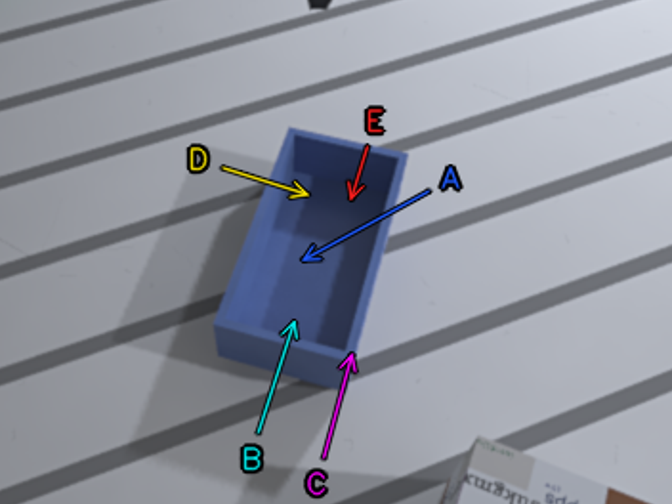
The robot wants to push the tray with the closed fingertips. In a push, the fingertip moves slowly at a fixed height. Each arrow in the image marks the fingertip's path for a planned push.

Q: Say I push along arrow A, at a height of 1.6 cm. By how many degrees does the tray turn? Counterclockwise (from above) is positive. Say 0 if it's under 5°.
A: 21
